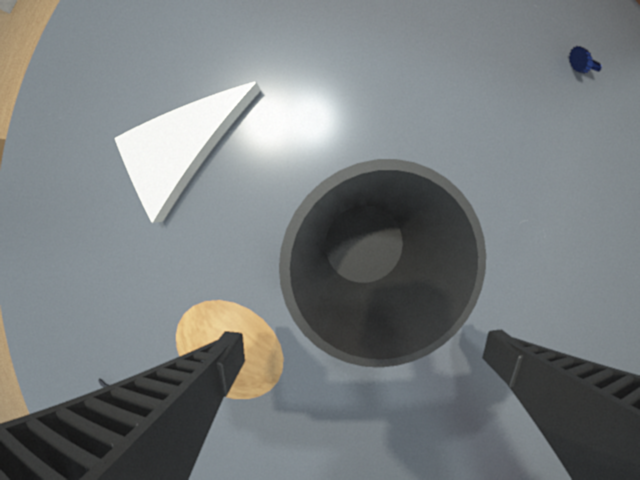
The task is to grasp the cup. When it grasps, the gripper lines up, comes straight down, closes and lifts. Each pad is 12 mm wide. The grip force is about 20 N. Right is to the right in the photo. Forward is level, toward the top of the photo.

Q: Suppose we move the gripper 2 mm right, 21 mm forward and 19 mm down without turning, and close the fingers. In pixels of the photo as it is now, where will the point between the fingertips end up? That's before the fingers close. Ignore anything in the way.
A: (373, 293)

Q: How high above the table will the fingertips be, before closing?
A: 34 mm

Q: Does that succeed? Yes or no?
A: Yes
